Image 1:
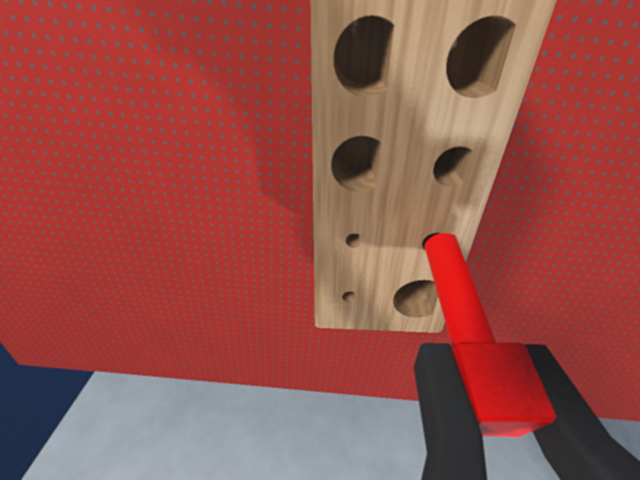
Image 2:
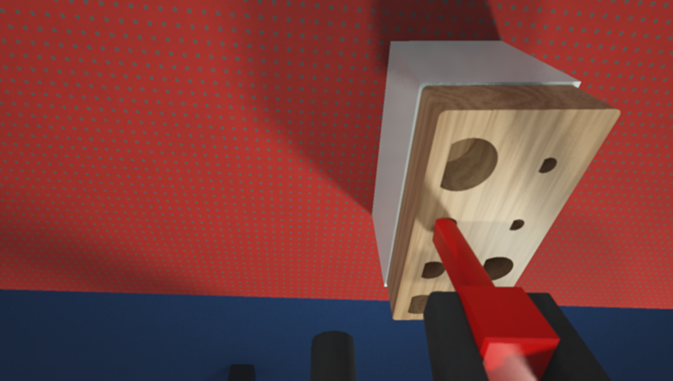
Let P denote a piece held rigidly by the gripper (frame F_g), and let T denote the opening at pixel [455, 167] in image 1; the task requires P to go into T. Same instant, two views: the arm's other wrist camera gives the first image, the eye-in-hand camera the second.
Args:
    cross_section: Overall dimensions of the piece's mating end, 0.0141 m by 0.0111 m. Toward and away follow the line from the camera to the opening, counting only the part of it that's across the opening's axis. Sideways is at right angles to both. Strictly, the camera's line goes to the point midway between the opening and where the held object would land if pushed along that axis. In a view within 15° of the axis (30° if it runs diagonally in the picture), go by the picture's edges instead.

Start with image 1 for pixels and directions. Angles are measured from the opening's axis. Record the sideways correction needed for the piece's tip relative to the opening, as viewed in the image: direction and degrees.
Left, 5°
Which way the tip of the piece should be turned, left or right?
It should be turned to the left.
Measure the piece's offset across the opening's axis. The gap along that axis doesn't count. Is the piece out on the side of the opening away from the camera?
Yes
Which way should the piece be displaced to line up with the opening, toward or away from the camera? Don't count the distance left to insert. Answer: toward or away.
toward
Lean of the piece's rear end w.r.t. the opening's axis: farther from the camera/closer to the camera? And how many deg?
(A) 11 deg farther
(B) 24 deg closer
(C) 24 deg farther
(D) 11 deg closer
A
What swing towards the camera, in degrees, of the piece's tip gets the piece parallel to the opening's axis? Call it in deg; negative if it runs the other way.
-11
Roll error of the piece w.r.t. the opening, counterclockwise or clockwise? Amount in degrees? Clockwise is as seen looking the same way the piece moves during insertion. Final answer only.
0 deg
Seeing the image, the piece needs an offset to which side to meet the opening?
The right
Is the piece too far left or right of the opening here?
left
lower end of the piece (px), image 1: (441, 243)
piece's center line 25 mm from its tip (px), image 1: (458, 294)
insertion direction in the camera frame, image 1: [0.05, -0.58, 0.81]
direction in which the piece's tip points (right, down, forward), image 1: [0.01, -0.74, 0.67]
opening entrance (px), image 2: (431, 270)
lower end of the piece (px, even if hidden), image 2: (441, 229)
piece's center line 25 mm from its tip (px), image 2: (459, 263)
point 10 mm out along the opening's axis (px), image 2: (436, 285)
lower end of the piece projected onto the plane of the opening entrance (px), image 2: (440, 227)
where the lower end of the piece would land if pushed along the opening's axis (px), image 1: (440, 241)
